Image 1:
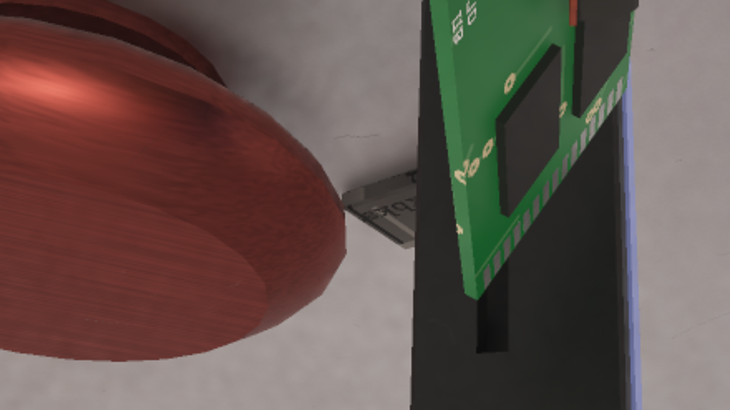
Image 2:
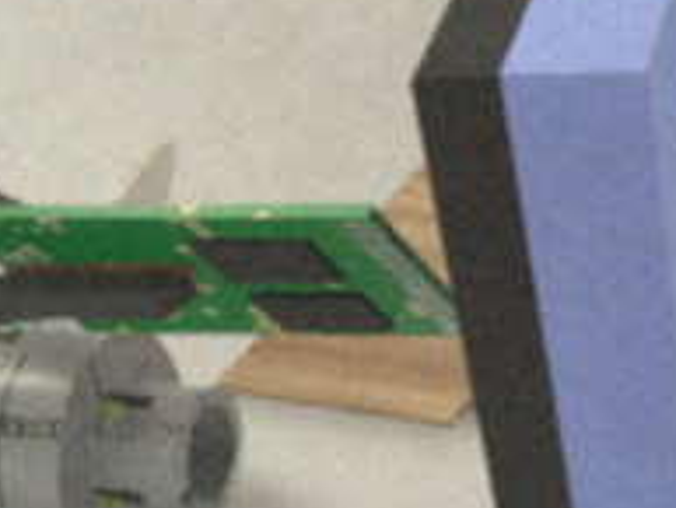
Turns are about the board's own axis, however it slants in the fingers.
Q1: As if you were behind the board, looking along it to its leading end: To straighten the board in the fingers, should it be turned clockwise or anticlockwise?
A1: Anticlockwise
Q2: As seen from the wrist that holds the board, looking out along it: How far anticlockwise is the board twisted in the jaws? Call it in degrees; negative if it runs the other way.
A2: -30.7
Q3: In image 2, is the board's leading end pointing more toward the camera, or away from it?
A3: Toward
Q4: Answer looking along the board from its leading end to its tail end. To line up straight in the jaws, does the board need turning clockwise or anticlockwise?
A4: Clockwise
